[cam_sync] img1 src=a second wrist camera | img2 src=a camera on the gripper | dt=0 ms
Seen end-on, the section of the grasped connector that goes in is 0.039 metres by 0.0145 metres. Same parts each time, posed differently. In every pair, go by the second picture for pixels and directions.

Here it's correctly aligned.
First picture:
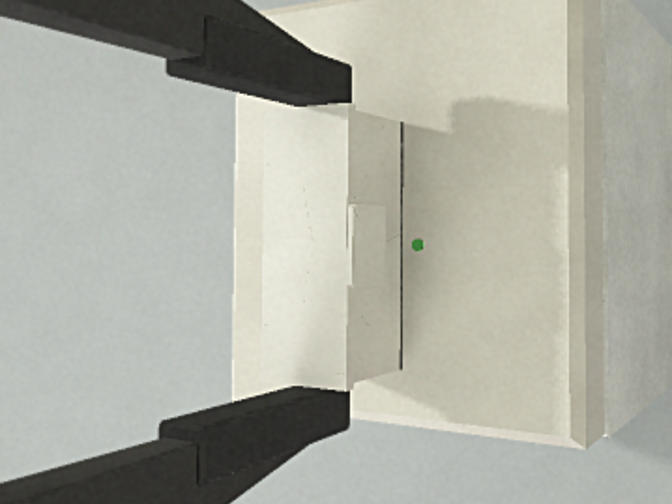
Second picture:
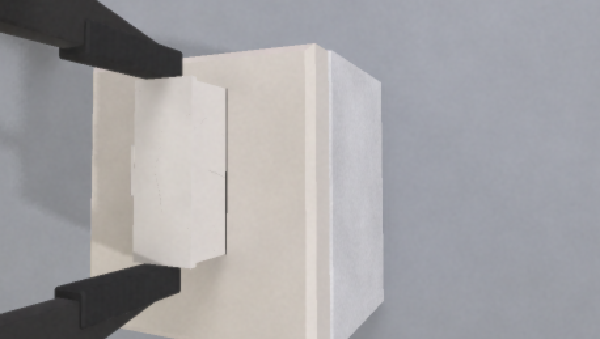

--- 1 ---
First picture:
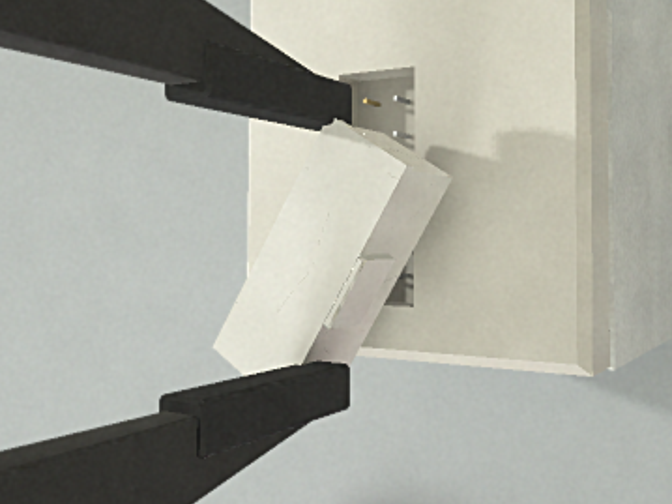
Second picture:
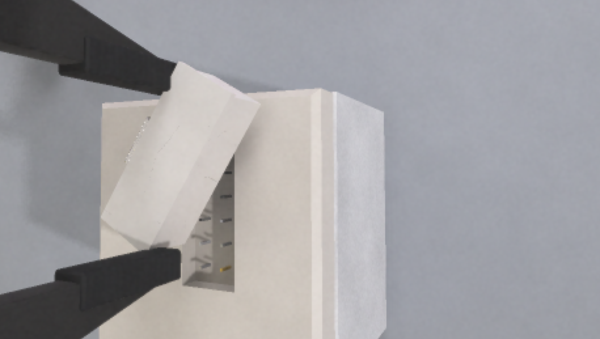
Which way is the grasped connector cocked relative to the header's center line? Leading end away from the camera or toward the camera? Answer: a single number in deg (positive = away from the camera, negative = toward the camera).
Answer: 0

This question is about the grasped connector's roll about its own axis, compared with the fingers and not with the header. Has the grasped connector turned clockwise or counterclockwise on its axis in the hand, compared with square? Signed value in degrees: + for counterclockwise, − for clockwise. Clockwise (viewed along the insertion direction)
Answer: -31

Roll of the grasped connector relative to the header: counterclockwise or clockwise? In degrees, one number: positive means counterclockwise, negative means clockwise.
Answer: -31
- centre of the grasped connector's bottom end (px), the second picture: [199, 160]

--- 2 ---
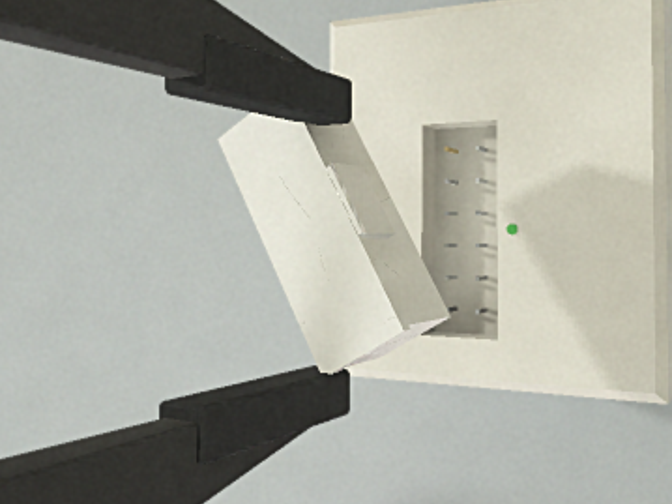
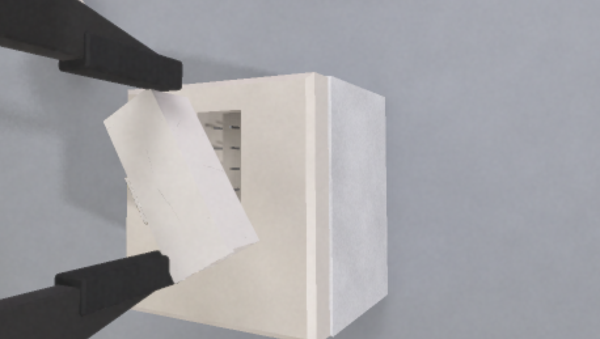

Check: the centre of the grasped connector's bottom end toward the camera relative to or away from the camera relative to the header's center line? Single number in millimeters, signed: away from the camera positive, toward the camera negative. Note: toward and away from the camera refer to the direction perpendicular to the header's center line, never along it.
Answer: -8.3

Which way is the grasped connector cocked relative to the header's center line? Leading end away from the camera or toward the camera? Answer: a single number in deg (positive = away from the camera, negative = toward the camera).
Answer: +4

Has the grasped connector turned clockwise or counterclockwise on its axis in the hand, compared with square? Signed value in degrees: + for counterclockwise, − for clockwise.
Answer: +30

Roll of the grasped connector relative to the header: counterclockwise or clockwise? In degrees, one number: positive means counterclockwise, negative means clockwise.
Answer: +30
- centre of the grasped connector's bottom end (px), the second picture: [199, 180]

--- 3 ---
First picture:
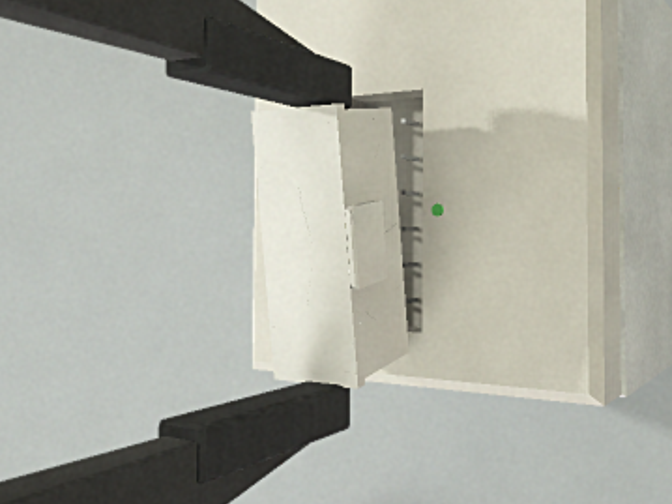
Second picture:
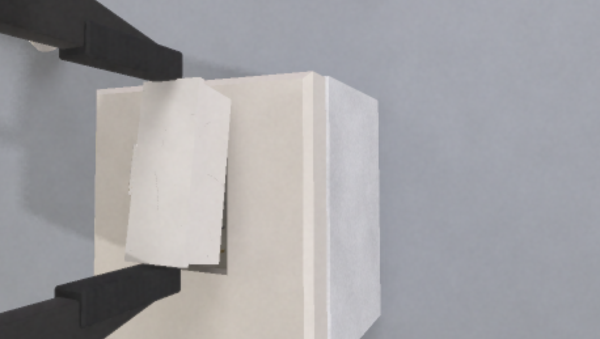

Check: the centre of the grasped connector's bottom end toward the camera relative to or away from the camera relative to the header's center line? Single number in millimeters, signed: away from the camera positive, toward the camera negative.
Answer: -2.0

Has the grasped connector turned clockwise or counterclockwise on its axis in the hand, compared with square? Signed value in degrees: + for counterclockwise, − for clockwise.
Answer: 0

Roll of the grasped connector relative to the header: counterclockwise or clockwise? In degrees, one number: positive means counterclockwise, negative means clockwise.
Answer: 0
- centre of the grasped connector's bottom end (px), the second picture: [199, 179]

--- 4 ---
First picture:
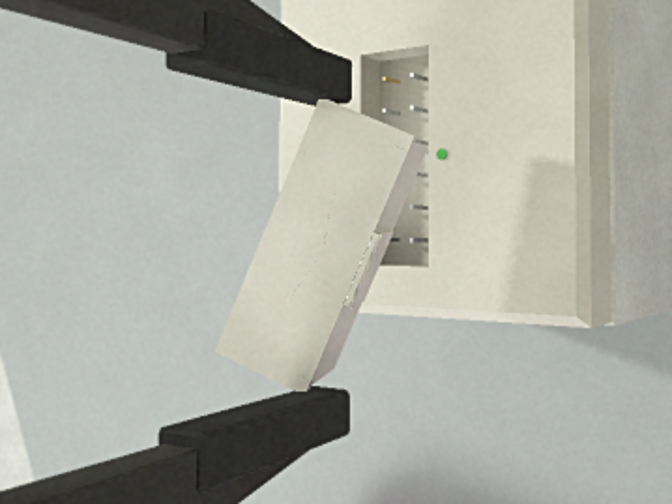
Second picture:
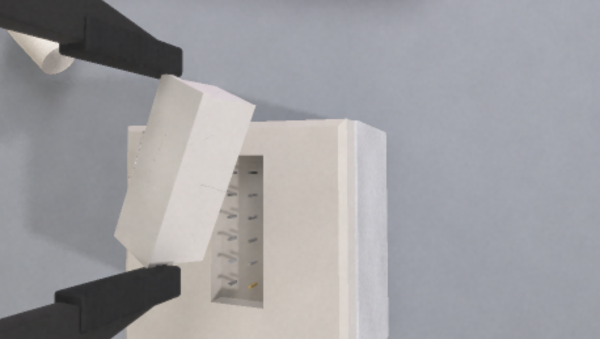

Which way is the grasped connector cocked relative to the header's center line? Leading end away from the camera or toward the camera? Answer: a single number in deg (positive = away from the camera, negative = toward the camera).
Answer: -21

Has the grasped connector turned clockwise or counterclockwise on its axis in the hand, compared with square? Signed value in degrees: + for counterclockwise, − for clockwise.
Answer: -24

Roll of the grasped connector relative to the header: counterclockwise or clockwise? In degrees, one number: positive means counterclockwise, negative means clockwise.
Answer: -24
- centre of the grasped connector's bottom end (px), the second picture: [209, 172]
